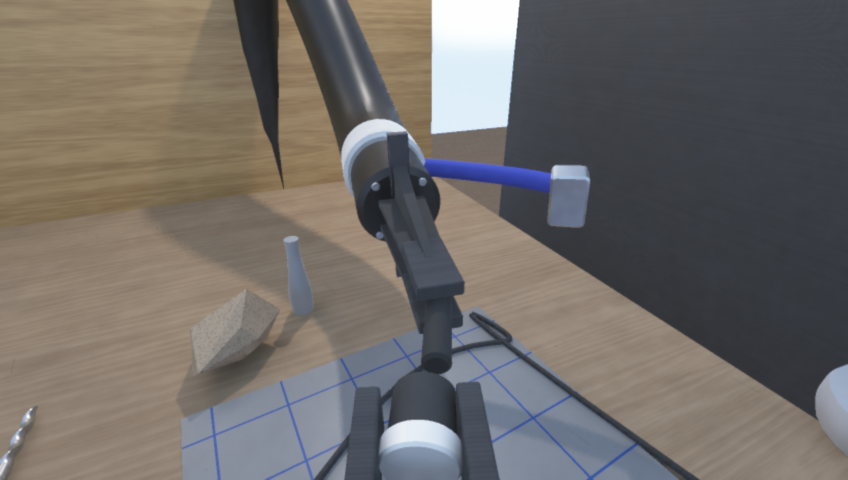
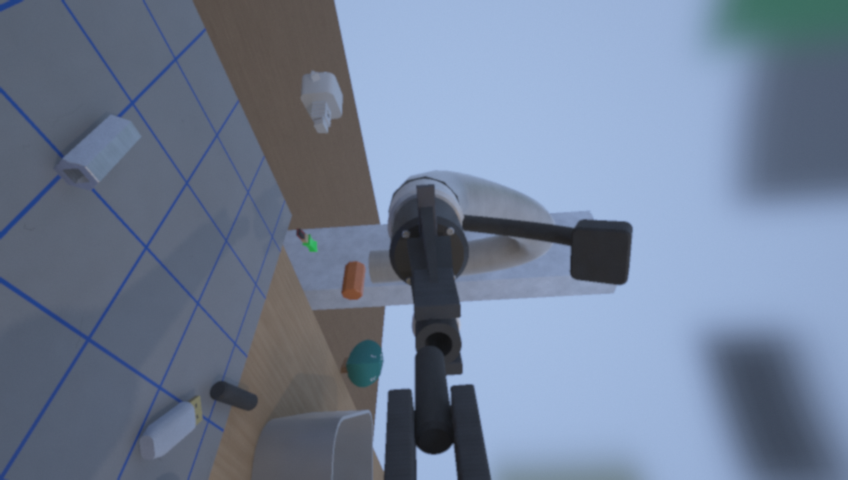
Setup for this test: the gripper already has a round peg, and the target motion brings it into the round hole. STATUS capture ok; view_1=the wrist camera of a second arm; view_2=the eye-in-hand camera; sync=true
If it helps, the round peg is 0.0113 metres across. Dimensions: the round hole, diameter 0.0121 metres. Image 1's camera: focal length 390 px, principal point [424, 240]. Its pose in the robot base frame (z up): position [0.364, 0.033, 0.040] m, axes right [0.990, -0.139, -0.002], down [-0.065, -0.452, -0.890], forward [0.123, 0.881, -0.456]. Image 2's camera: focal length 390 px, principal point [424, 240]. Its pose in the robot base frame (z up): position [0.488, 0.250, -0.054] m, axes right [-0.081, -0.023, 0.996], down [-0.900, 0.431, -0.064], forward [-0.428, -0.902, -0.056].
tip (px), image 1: [436, 366]
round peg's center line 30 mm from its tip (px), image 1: [438, 310]
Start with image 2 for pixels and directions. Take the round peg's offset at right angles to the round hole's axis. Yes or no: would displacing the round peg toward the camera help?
No
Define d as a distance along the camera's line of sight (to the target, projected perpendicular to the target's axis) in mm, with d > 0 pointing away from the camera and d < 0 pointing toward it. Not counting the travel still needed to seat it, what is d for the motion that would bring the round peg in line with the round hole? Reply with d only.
3
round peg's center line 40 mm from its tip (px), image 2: [433, 432]
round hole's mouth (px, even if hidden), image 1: [424, 393]
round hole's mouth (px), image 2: [438, 344]
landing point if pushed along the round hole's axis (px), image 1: [434, 402]
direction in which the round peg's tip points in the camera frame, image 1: [-0.06, 0.51, -0.86]
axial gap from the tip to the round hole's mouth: 15 mm
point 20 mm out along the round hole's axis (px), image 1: [427, 346]
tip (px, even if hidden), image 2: [429, 357]
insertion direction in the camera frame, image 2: [-0.02, -0.24, 0.97]
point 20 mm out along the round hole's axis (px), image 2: [441, 371]
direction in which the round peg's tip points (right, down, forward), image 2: [-0.02, -0.24, 0.97]
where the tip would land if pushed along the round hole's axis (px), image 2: [427, 338]
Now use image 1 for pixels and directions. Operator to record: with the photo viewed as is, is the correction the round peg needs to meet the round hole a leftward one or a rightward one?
Leftward
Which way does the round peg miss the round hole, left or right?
right
